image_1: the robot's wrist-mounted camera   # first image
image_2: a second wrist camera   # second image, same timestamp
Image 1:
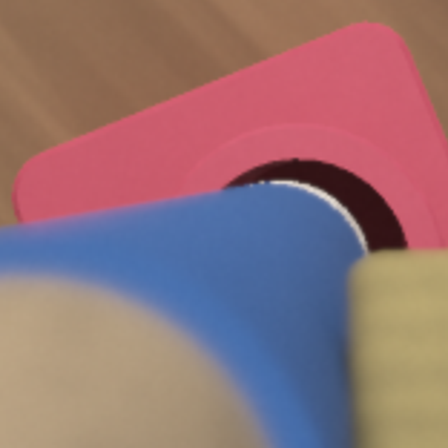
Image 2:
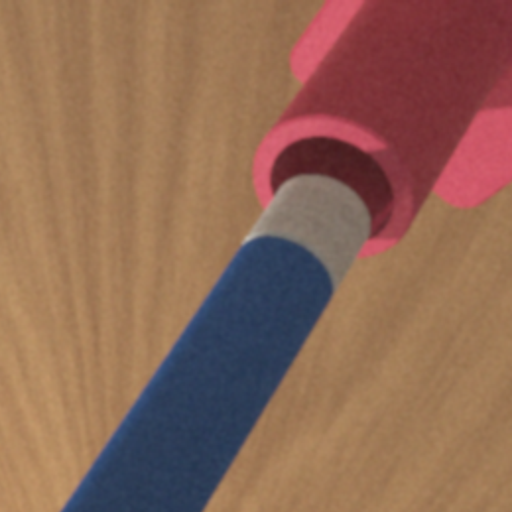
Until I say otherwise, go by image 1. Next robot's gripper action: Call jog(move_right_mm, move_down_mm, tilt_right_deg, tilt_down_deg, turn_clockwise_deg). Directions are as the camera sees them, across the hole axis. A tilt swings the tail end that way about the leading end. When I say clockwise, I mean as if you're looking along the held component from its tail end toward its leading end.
jog(1.3, 0.3, 0, 0, 0)
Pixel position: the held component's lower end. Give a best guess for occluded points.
(280, 272)
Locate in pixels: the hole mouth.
(297, 273)
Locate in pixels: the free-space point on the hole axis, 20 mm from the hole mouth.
(286, 290)
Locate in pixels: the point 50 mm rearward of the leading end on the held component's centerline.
(227, 330)
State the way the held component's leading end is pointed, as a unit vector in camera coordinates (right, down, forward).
[0.02, 0.14, 0.99]
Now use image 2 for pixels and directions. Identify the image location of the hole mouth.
(329, 193)
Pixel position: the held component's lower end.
(323, 213)
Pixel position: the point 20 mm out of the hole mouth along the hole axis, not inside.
(269, 285)
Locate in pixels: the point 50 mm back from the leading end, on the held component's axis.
(158, 470)
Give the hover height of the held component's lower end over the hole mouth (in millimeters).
2.9 mm
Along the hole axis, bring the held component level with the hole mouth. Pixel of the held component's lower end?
(332, 200)
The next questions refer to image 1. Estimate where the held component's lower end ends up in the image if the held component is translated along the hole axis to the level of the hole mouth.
(282, 270)
